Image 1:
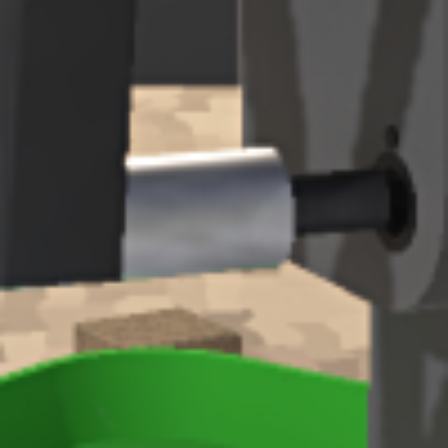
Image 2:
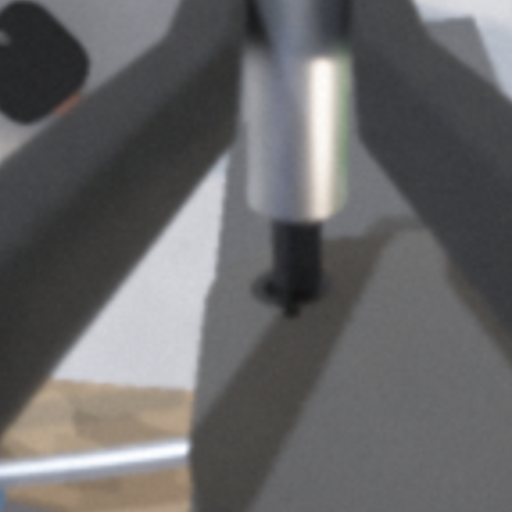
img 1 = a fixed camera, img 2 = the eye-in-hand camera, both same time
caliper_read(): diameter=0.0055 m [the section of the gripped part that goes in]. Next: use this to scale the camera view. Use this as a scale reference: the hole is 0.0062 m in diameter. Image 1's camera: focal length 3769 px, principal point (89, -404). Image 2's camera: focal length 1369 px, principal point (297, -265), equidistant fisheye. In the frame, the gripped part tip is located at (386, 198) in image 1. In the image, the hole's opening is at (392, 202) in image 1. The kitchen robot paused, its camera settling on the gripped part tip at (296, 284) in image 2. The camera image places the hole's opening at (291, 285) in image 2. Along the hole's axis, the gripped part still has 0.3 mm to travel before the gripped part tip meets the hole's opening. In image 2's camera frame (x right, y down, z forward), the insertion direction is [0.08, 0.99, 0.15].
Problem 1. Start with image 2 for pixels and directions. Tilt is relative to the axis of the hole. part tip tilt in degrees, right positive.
-5
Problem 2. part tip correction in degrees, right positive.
5
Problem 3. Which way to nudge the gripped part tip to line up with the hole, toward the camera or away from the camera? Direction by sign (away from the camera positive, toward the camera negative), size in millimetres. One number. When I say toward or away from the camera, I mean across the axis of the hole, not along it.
0.3
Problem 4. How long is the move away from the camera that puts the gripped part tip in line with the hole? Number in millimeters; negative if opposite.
0.3
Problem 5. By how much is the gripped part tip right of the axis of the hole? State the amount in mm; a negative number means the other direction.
0.5
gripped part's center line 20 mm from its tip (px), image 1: (176, 215)
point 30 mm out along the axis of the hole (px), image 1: (84, 233)
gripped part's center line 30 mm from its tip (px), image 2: (297, 33)
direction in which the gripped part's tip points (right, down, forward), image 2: [0.00, 0.99, 0.15]
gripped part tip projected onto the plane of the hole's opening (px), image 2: (296, 286)
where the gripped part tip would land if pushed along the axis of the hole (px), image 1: (390, 197)
